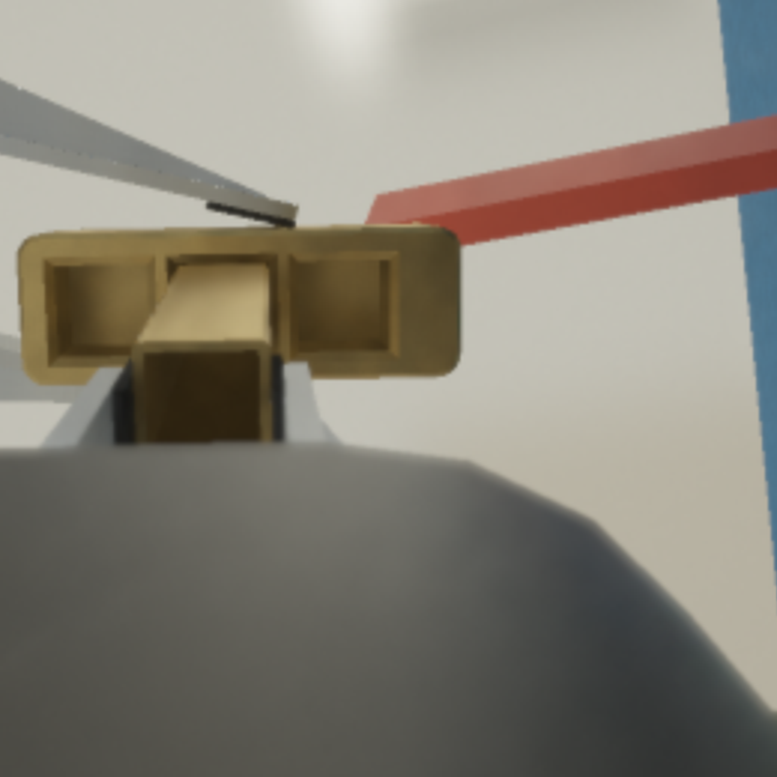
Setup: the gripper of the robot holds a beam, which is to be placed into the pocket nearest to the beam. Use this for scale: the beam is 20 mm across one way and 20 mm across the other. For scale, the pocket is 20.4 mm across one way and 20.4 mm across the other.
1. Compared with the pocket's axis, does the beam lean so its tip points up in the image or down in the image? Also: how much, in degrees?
4 degrees up
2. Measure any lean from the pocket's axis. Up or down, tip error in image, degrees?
Up 4°
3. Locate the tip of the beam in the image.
[223, 309]
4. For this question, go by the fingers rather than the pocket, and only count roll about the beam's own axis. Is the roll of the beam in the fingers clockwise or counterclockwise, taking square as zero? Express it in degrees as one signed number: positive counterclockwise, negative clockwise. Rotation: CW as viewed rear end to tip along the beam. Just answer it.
0
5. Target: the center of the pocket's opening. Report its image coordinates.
[223, 309]
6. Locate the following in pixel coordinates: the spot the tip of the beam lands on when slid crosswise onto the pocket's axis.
[223, 309]
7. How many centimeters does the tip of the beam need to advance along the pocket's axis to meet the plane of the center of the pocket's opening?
Unclear when looking along the axis: roughly 0.00 to 1.90 cm. A look from the side would settle it.
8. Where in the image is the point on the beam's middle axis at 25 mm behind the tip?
[218, 332]
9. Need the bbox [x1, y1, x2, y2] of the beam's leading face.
[176, 263, 270, 355]
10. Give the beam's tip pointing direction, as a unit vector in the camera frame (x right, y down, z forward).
[-0.02, -0.22, 0.98]
